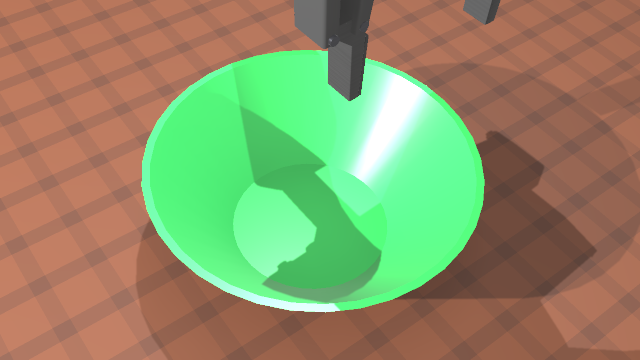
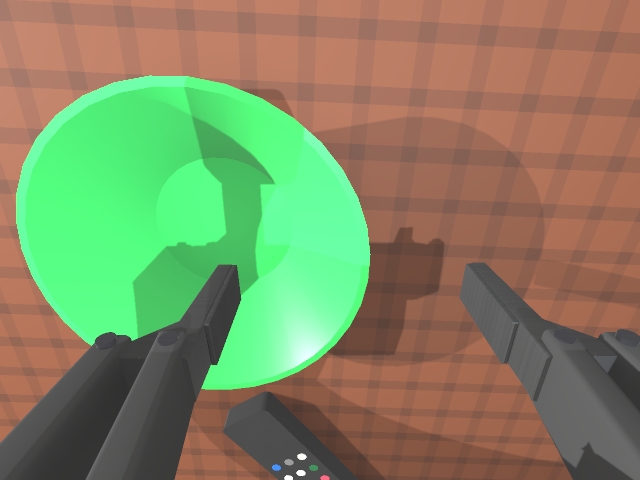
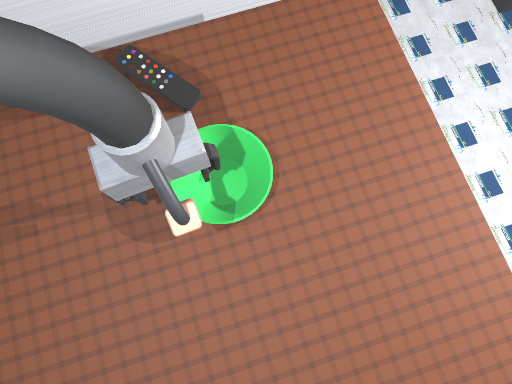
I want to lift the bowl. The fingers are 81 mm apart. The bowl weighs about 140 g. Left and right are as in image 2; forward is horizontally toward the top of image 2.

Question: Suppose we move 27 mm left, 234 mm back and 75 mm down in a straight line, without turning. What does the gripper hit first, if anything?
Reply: The bowl
